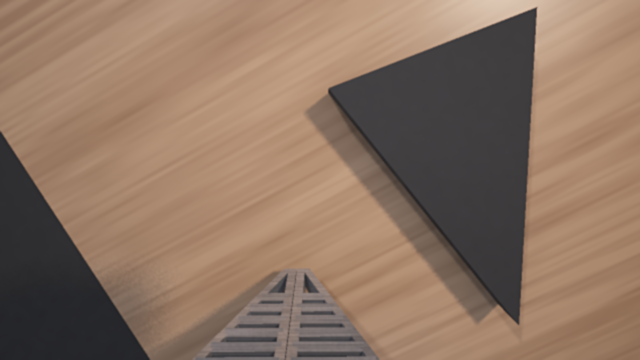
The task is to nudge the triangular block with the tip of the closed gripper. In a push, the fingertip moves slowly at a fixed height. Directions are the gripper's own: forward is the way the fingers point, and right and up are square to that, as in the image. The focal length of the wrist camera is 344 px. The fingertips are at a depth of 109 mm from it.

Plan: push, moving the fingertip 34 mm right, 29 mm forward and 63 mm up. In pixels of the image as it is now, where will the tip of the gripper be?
(409, 43)

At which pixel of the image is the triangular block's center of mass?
(453, 146)

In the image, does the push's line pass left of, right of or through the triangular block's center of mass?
Left of it

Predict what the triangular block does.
It slides, and turns clockwise by about 40° (seen from above).

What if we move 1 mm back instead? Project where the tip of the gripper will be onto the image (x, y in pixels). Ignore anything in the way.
(297, 277)

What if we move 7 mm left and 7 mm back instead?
(270, 294)
